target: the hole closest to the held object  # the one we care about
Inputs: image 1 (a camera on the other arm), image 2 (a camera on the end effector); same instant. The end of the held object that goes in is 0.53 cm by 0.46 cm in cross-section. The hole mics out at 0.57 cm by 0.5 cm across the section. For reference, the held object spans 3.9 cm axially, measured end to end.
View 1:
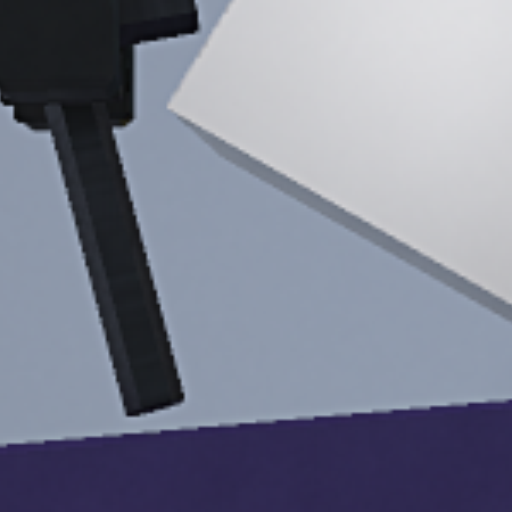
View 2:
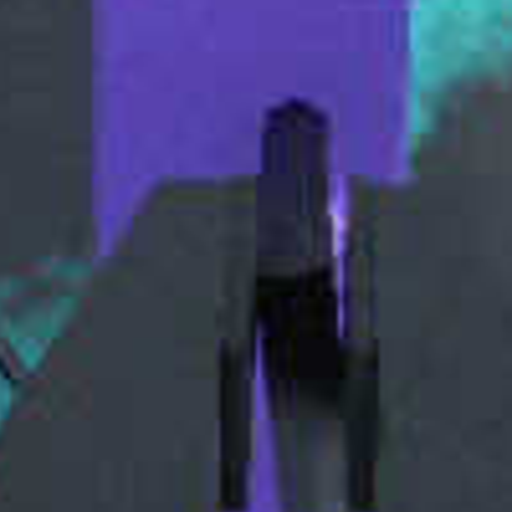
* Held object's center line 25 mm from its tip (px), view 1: [85, 144]
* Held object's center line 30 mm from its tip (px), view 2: [296, 271]
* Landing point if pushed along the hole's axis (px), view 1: [157, 432]

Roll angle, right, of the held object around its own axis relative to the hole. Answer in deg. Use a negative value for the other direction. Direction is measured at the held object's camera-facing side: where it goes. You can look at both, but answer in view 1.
8
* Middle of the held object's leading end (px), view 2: [294, 141]
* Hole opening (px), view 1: [159, 431]
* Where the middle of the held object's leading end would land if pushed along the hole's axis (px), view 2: [294, 130]
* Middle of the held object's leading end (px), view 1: [156, 410]
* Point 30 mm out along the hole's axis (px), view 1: [141, 103]
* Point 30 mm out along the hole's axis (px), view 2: [290, 347]
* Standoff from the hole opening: 2.0 mm

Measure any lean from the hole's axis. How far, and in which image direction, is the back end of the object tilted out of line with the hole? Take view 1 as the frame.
11° to the left

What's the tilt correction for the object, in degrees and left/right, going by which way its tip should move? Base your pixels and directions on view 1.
11° left
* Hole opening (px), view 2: [294, 131]
